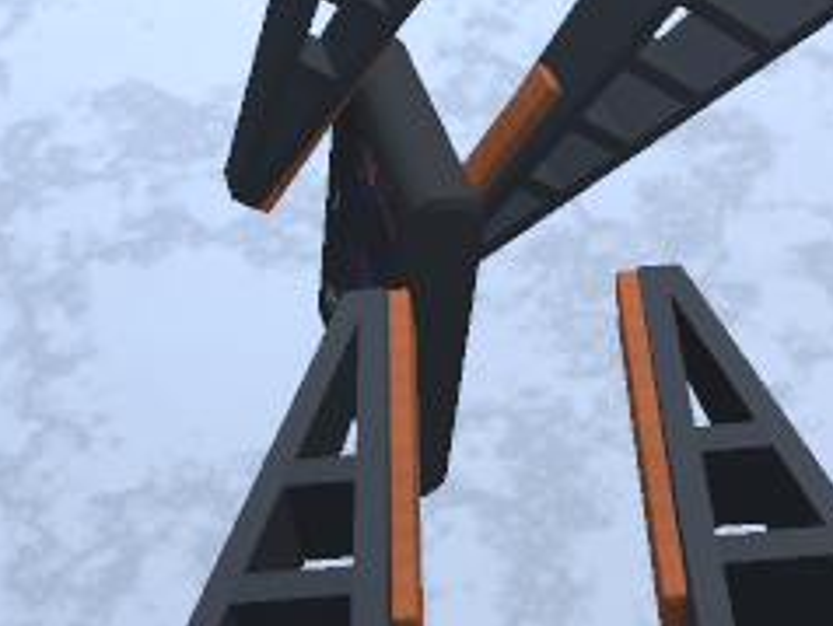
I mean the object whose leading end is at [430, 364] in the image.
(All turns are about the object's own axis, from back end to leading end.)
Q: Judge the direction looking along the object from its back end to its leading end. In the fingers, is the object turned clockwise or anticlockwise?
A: clockwise
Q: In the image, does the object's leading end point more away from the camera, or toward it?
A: toward
